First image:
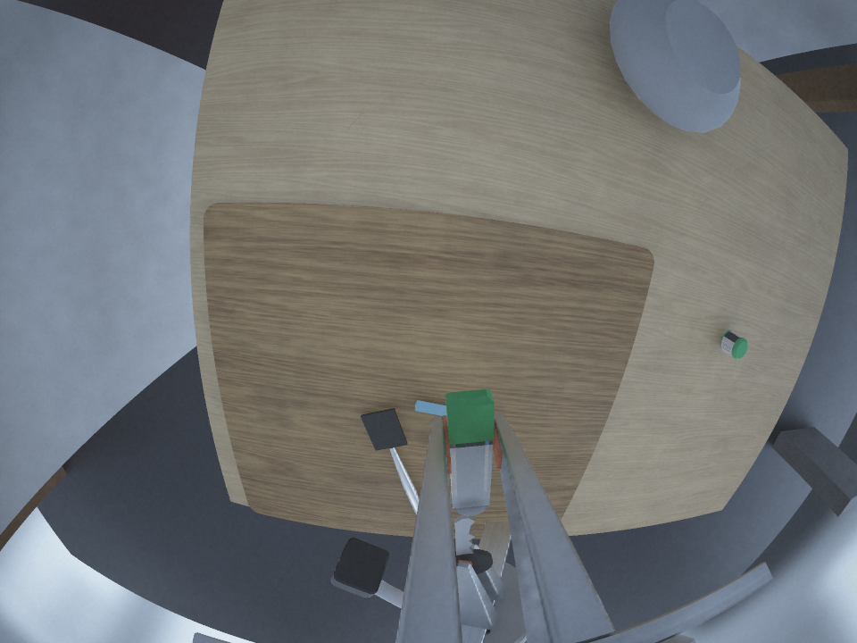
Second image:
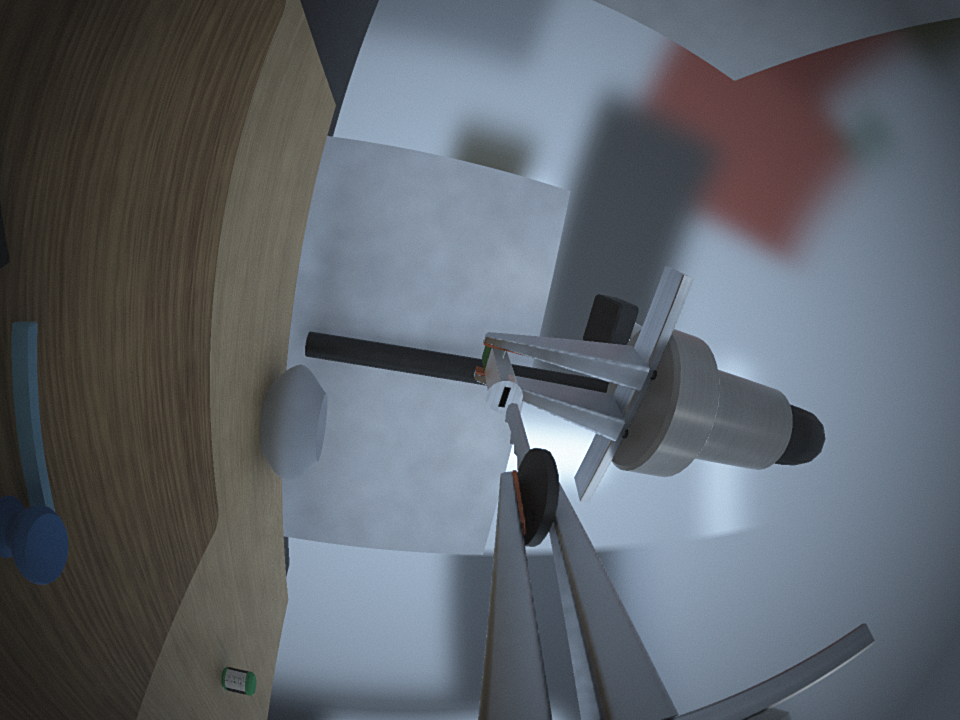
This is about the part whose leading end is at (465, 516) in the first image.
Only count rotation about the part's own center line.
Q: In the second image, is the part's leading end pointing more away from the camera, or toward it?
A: Away
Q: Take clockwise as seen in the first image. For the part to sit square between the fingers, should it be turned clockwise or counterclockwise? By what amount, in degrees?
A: 21.3 degrees clockwise
